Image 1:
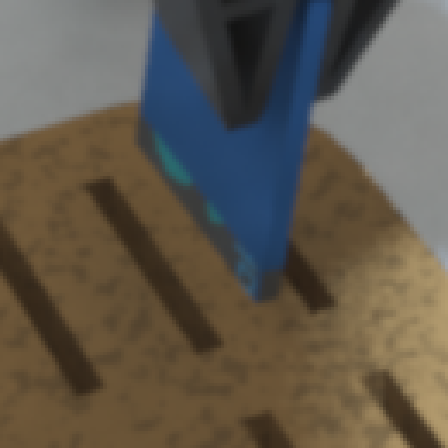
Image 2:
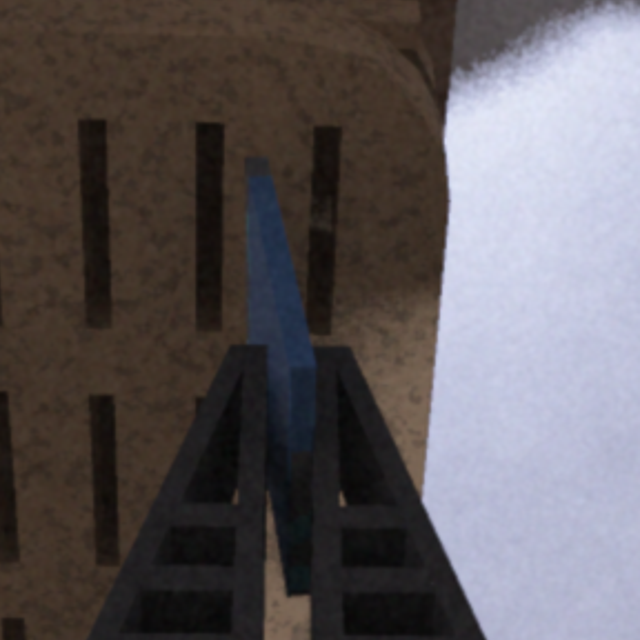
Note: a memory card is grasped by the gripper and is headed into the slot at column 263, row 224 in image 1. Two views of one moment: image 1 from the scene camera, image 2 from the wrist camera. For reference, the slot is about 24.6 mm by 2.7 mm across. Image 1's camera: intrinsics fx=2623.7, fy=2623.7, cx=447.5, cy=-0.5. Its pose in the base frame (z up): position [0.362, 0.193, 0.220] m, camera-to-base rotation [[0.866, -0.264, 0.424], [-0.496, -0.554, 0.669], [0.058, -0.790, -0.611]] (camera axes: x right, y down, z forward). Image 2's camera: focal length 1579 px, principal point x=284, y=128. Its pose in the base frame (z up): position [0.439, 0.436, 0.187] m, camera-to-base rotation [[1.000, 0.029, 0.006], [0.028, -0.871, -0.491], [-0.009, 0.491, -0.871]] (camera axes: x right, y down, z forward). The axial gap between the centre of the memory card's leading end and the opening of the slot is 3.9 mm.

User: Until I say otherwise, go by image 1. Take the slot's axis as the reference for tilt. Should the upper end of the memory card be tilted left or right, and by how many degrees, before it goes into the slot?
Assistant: Left, 6.9 degrees
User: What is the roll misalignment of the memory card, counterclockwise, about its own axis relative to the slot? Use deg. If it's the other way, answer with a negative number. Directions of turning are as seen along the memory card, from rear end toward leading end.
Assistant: 1.3
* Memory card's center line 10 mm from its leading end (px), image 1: x=217, y=131
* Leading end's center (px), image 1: x=203, y=220
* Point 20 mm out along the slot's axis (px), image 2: x=325, y=359
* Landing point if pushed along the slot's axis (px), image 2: x=257, y=240
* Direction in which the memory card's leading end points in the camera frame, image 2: [-0.13, -0.49, 0.86]
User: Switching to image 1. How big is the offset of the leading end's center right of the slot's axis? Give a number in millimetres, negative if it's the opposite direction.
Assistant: -5
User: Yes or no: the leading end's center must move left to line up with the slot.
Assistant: No
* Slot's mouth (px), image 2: x=322, y=234
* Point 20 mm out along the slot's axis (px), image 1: x=267, y=55
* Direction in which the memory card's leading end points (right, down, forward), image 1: [-0.17, 0.82, 0.55]
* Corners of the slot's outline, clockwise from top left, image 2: x=313, y=125, x=342, y=126, x=331, y=335, x=304, y=334
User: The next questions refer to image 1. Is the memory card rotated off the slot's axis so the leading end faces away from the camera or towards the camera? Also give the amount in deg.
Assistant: 3.7 deg towards
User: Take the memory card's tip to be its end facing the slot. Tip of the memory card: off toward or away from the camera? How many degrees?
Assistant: Toward, 3.7°
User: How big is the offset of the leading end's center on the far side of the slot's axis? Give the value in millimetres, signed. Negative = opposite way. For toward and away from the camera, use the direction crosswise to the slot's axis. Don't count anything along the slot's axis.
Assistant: -4
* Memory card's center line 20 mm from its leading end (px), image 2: x=282, y=392
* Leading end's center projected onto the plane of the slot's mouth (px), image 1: x=203, y=252
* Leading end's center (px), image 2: x=256, y=262
